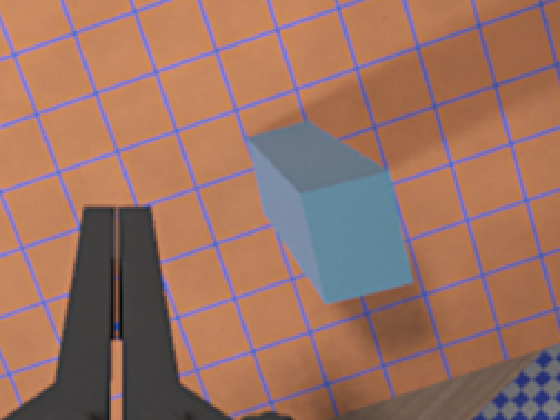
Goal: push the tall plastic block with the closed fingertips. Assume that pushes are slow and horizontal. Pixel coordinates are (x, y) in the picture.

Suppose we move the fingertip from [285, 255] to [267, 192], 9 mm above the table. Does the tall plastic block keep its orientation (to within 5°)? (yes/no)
no
